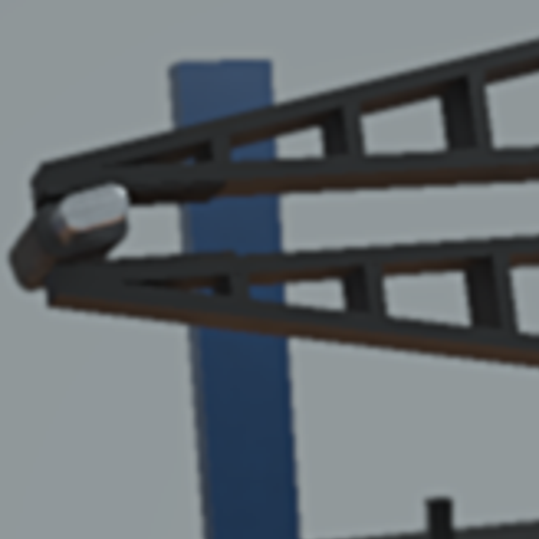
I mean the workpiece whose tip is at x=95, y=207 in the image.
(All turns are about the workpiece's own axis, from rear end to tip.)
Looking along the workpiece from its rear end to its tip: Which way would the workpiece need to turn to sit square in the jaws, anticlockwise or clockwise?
Anticlockwise
